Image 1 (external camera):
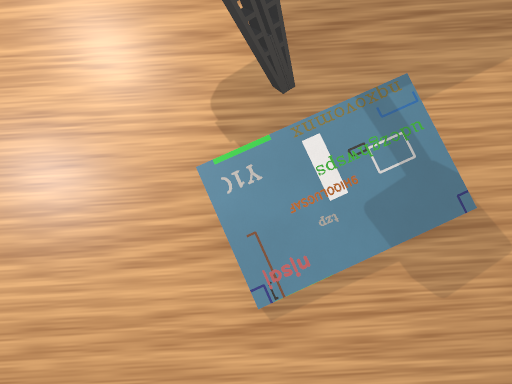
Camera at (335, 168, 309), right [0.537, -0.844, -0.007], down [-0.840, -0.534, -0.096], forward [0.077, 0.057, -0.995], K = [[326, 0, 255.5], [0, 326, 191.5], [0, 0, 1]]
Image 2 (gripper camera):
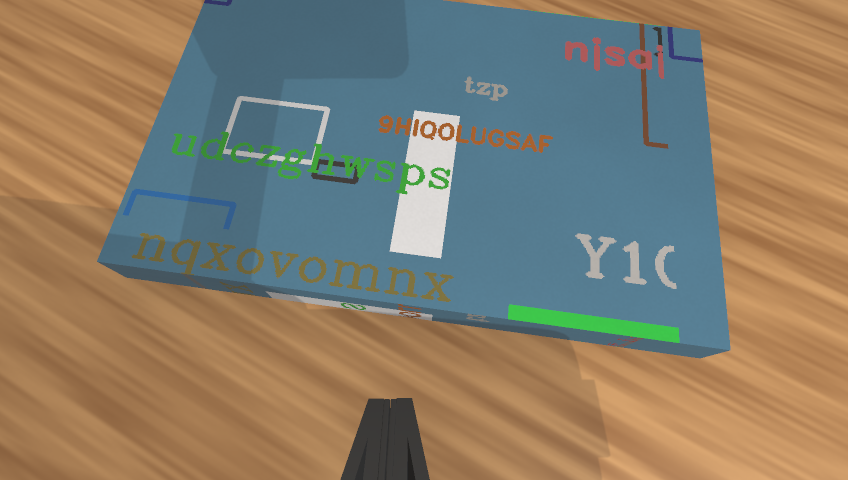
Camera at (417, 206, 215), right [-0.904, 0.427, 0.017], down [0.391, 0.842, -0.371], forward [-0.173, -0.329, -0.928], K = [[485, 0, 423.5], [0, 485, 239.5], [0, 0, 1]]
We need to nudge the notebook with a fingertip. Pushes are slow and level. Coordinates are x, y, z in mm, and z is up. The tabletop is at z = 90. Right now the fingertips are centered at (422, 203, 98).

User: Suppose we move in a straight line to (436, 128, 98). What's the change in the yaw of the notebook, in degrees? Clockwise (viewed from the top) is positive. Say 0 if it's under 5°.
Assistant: 21

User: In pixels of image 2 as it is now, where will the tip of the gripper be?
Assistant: (229, 184)

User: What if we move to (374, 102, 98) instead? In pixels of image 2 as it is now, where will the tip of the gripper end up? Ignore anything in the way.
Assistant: (401, 41)
